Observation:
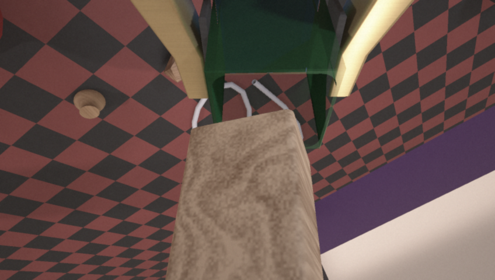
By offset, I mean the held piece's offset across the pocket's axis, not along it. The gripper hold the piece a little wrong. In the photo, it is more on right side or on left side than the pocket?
Left side

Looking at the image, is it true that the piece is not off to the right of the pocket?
Yes

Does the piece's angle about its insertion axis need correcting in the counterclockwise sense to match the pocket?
No.

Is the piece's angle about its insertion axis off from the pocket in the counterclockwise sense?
Yes.

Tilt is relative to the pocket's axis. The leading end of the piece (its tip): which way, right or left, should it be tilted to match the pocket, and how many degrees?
Left, 2°

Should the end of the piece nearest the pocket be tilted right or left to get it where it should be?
left

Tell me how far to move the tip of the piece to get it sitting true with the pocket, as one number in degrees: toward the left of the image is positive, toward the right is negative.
2°
